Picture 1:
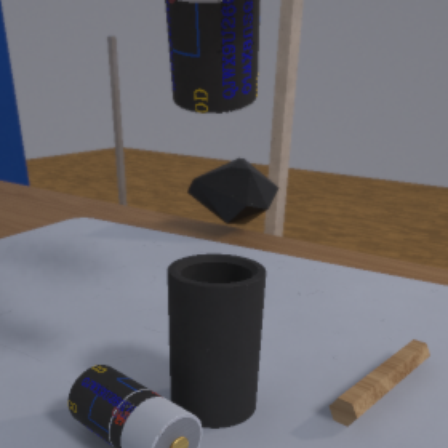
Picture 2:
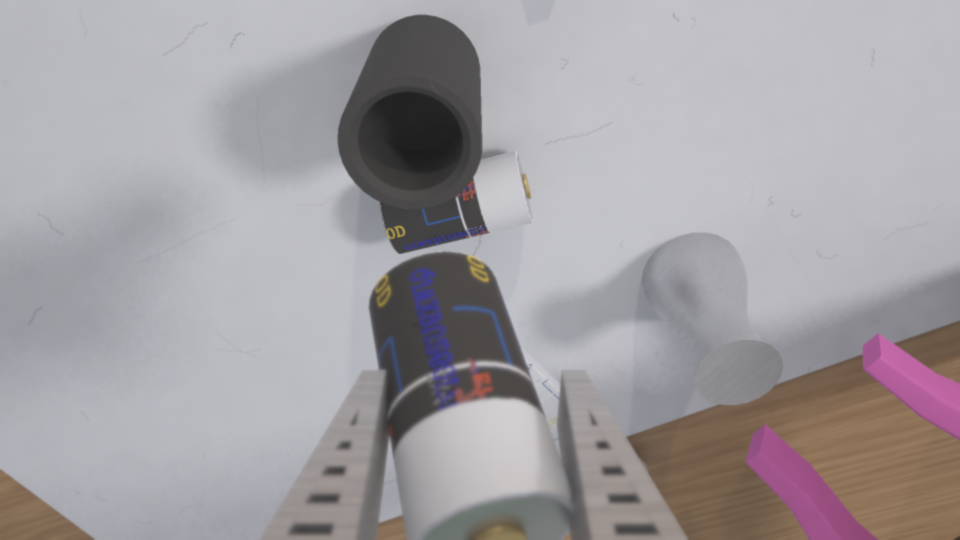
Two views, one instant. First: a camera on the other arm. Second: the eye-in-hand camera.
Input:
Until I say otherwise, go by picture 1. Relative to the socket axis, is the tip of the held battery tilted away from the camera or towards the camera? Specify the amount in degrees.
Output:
17 deg away
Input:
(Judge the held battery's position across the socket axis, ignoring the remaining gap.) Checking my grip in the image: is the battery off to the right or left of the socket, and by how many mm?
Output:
Left, 2 mm
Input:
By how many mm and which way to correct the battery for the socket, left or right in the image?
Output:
2 mm right
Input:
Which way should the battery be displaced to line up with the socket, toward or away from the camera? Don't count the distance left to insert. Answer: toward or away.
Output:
away
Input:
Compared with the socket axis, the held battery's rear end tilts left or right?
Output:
Left
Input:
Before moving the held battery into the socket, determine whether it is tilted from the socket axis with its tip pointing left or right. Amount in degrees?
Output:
3 deg right
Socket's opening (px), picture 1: [216, 268]
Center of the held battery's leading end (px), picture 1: [215, 97]
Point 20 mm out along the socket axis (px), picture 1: [218, 215]
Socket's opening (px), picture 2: [410, 146]
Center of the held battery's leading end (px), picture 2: [433, 298]
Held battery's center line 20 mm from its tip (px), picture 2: [454, 378]
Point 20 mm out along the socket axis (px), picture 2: [403, 179]
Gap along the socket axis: 58 mm
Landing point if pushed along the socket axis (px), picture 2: [444, 172]
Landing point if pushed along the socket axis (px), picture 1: [211, 278]
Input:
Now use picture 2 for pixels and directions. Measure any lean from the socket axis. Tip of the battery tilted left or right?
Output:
Left
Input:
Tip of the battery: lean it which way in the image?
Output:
Right
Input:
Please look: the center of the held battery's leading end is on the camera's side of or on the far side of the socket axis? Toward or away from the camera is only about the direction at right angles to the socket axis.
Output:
Far side
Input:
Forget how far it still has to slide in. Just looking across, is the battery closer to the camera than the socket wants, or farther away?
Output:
farther away
